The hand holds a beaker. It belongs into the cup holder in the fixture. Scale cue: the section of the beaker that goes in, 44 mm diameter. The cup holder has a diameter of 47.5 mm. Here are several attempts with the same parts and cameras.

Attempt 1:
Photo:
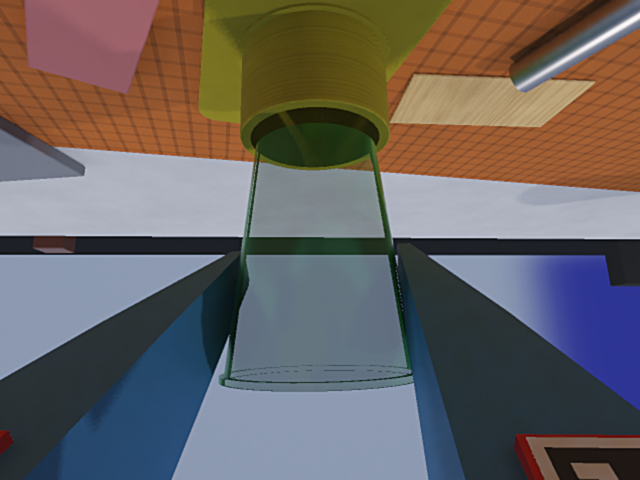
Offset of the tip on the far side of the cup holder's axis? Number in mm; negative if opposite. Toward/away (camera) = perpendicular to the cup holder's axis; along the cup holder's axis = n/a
0.0
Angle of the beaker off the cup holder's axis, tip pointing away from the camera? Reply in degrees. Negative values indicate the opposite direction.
0
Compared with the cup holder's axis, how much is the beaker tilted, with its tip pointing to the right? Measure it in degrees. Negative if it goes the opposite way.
0
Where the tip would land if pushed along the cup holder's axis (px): [315, 141]

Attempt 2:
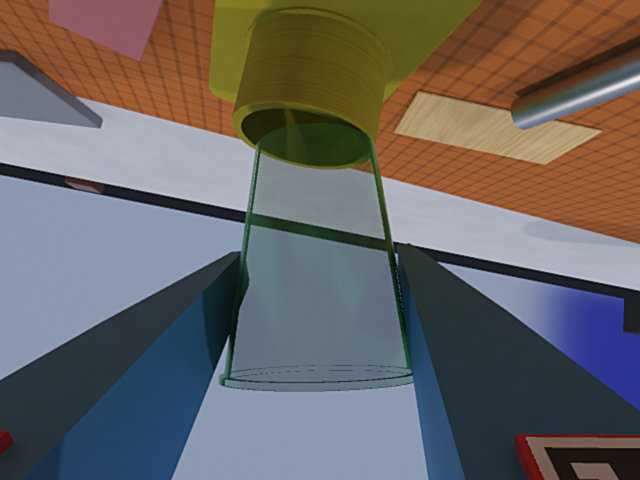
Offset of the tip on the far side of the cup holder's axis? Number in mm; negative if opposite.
-4.5
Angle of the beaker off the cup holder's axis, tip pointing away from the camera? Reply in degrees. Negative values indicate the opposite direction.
3
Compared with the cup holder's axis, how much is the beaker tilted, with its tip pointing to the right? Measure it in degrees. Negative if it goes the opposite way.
-11
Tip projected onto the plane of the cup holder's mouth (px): [318, 139]

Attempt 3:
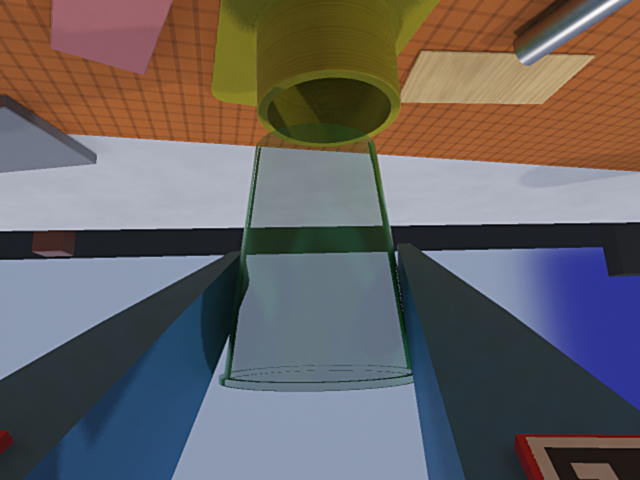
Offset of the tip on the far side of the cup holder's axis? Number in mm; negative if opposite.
-3.3
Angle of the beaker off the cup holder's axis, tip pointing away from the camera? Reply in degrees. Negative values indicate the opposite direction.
0
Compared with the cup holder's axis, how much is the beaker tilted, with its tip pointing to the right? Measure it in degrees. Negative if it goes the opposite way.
1
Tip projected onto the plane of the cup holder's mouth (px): [313, 111]

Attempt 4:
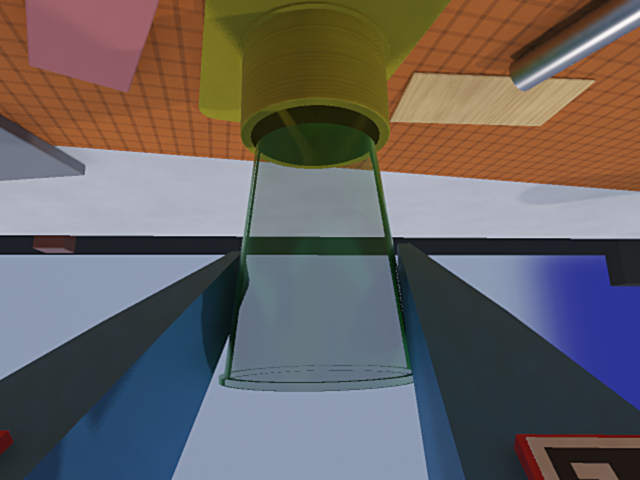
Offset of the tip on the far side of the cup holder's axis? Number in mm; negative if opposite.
0.0
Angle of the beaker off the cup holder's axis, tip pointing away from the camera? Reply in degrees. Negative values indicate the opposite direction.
0
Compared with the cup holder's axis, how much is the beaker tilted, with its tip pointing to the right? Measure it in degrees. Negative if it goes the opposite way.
0
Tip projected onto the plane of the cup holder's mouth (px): [315, 140]

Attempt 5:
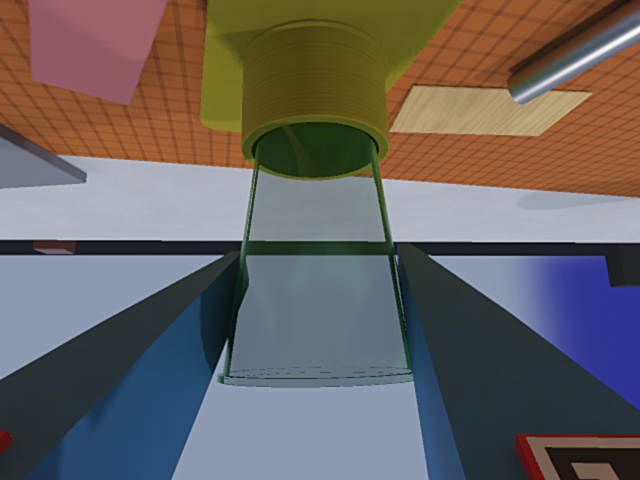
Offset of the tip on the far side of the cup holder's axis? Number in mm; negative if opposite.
-1.6
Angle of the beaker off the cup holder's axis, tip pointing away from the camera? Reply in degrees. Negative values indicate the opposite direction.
2
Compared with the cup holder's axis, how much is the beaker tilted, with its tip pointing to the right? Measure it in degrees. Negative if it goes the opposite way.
0
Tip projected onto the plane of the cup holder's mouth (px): [316, 152]

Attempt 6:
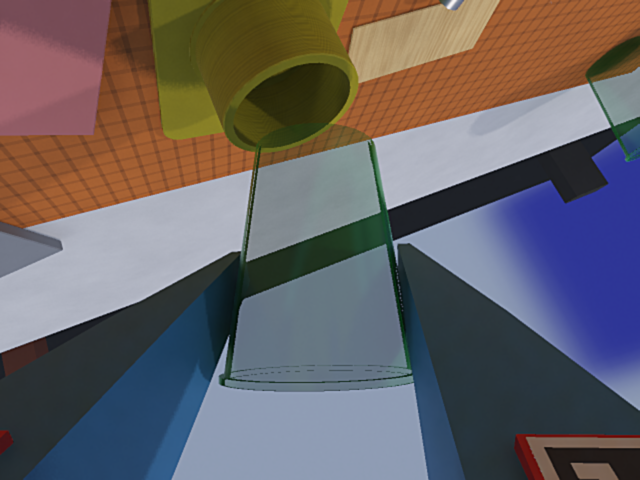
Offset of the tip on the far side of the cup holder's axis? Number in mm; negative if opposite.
0.0
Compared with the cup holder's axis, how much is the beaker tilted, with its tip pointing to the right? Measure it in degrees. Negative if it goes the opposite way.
22
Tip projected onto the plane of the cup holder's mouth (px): [295, 109]
